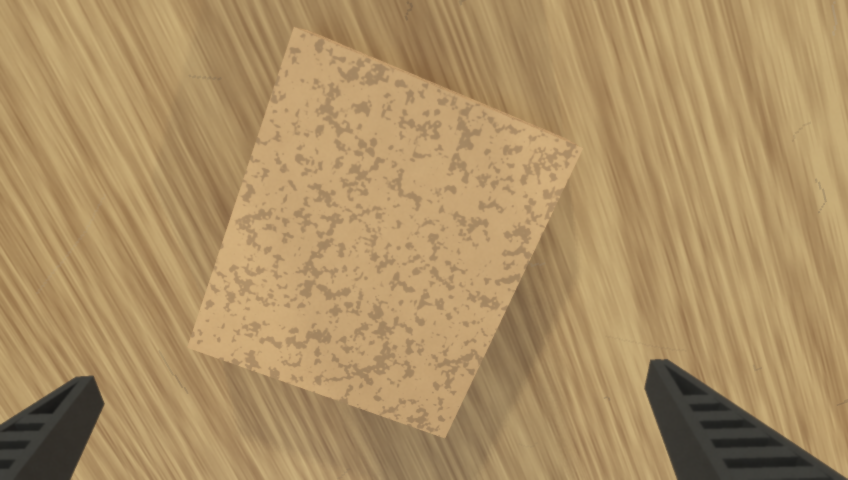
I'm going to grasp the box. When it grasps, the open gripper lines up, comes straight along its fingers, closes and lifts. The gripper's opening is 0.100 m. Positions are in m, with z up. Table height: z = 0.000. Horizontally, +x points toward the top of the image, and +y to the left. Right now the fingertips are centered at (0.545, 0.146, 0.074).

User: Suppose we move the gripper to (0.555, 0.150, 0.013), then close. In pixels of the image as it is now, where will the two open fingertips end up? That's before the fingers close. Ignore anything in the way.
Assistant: (190, 242) and (559, 231)

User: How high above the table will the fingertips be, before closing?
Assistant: 0.013 m

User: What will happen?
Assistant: It's held firmly, and lifts cleanly.

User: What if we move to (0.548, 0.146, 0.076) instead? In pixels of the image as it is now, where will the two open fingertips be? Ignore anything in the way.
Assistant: (91, 376) and (652, 360)

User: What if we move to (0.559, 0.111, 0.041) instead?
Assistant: (316, 260) and (757, 247)
